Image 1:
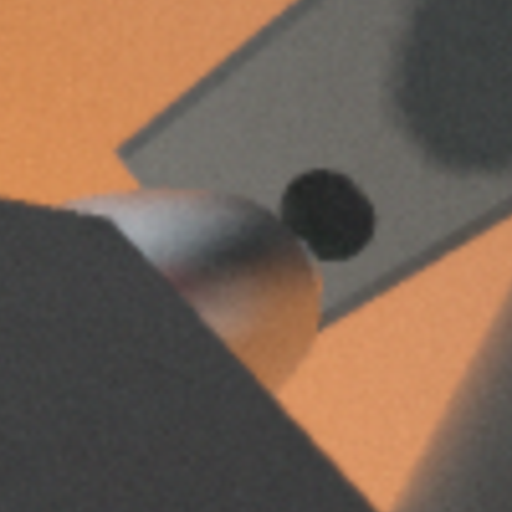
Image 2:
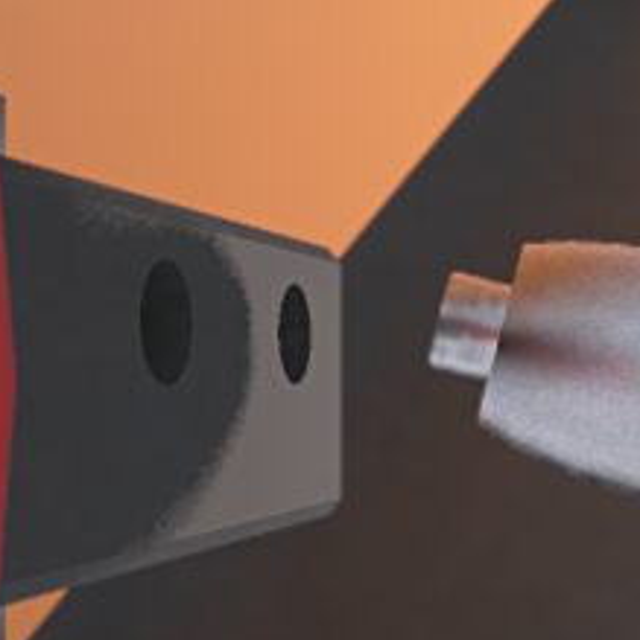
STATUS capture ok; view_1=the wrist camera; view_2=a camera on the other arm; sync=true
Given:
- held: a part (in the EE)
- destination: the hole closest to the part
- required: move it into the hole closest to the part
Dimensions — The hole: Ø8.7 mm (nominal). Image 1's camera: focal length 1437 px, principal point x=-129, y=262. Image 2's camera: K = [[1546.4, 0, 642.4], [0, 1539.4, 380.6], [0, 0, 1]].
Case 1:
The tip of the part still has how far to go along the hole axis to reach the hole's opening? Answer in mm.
12.8 mm

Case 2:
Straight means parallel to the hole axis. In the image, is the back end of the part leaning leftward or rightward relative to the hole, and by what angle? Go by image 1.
Leftward, 18°

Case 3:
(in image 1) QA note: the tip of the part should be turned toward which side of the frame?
Left

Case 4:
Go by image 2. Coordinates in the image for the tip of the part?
x=441, y=319

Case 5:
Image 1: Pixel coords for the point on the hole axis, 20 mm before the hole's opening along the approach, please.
x=230, y=300

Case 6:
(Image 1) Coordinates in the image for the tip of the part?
x=282, y=275

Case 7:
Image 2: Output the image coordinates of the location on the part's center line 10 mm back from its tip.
x=556, y=349

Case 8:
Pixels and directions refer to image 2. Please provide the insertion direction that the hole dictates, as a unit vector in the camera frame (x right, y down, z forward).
[-0.99, 0.00, 0.10]

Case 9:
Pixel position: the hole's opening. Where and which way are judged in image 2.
x=295, y=334

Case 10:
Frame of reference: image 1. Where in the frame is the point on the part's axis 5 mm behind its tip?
x=241, y=290

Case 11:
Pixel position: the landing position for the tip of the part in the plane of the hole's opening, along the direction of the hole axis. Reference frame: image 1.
x=340, y=223

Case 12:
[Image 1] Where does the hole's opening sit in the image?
x=326, y=216

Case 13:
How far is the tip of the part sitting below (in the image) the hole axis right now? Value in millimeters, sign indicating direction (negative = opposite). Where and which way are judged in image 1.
+0.3

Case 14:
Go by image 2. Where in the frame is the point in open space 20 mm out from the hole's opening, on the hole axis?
x=527, y=333

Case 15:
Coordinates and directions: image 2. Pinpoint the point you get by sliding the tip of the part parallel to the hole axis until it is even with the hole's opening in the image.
x=292, y=319

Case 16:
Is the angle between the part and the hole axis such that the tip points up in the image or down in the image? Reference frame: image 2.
Up

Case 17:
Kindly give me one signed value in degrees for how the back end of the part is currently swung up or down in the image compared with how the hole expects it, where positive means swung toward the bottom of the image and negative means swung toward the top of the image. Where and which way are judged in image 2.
+15°

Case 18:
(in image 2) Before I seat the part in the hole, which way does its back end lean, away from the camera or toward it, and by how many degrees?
Away from the camera, by 10 degrees.

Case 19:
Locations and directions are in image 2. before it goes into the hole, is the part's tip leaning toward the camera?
yes
